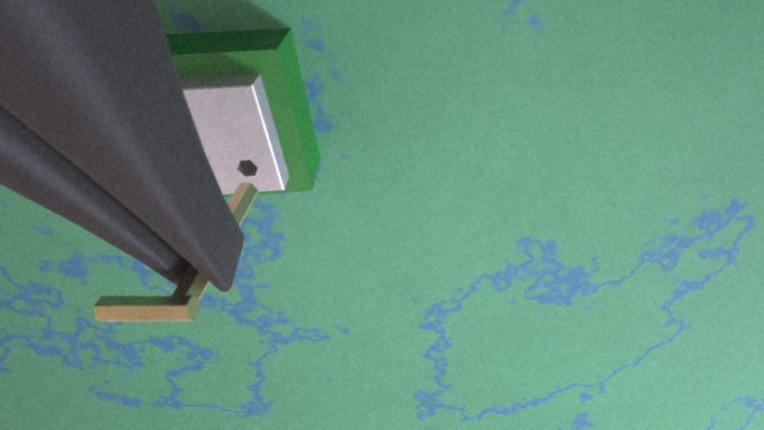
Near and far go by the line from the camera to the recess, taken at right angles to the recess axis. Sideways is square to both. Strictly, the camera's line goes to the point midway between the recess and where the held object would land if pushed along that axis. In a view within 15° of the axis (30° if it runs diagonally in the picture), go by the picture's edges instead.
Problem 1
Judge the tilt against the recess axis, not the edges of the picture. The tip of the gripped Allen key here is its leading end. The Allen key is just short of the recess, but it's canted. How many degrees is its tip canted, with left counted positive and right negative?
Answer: -3°
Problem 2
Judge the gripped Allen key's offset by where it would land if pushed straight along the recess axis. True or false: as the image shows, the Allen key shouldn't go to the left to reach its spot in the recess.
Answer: False
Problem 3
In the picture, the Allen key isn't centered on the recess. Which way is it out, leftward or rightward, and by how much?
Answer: Rightward, 2.6 mm
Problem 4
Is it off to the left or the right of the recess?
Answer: right
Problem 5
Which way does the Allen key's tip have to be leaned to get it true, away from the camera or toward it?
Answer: Away
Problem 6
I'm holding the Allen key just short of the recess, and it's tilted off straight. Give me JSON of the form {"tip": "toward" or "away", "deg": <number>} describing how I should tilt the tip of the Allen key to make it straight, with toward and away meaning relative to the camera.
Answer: {"tip": "away", "deg": 4}
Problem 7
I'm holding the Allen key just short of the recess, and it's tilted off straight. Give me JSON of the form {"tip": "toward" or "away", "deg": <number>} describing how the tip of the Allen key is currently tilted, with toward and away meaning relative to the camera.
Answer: {"tip": "toward", "deg": 4}
